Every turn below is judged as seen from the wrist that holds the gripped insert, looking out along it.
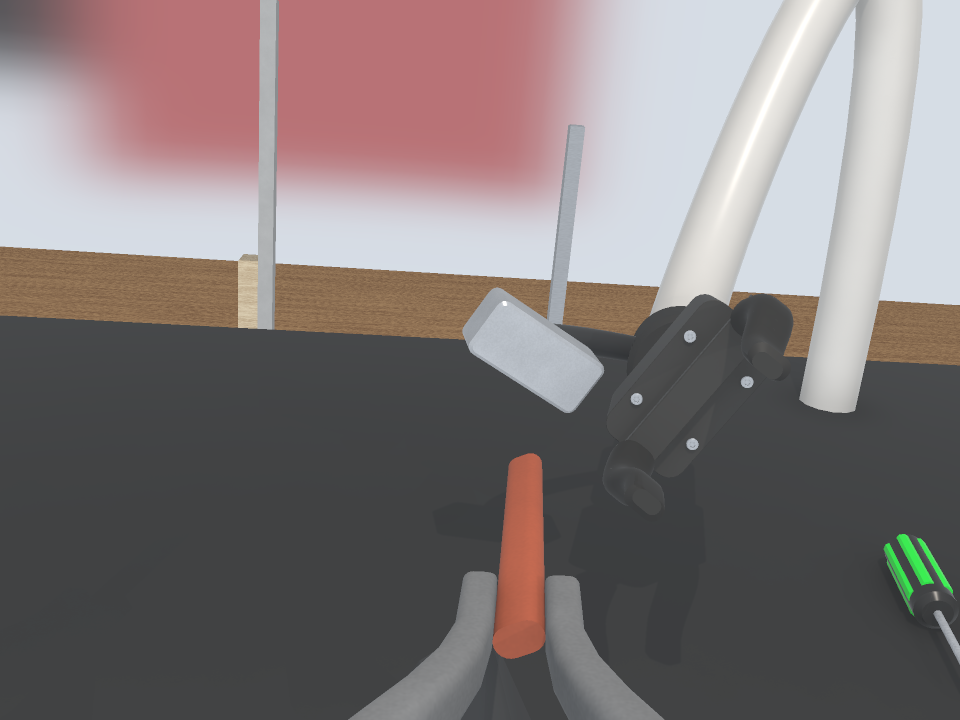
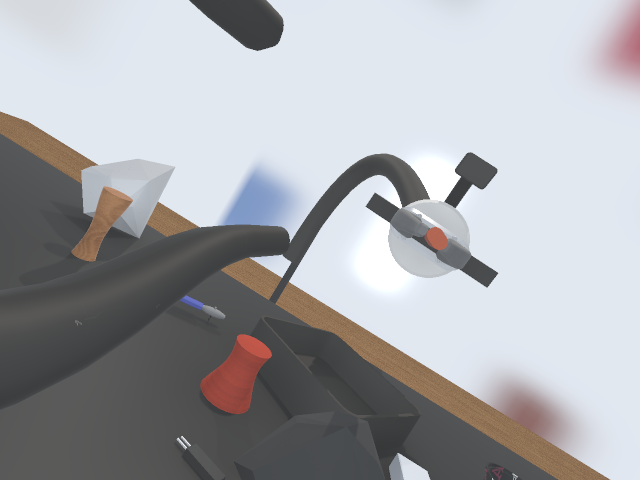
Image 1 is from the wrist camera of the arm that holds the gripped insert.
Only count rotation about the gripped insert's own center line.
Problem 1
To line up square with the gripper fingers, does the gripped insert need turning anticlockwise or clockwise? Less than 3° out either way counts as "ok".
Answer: clockwise

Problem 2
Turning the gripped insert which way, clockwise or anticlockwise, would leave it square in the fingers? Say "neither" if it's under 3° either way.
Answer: clockwise
